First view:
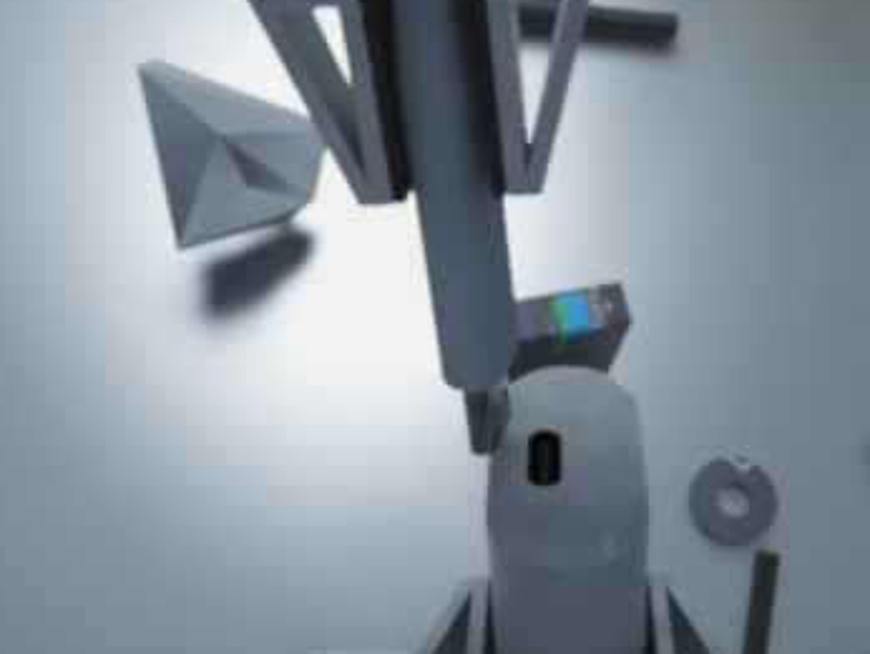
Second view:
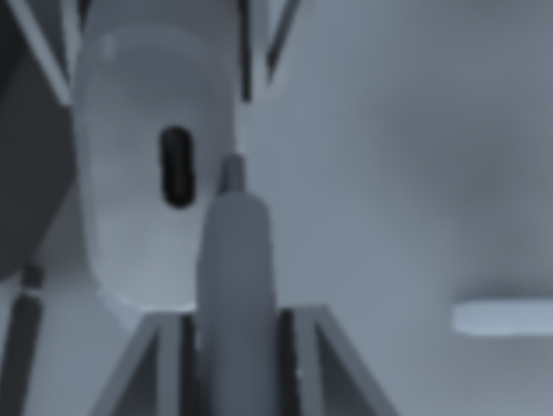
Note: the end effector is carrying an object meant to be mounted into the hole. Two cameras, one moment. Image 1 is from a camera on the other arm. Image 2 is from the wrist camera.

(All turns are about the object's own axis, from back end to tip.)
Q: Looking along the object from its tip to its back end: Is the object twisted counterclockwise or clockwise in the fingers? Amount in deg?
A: Counterclockwise, 10 degrees

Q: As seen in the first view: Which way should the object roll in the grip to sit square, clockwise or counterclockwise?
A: Counterclockwise
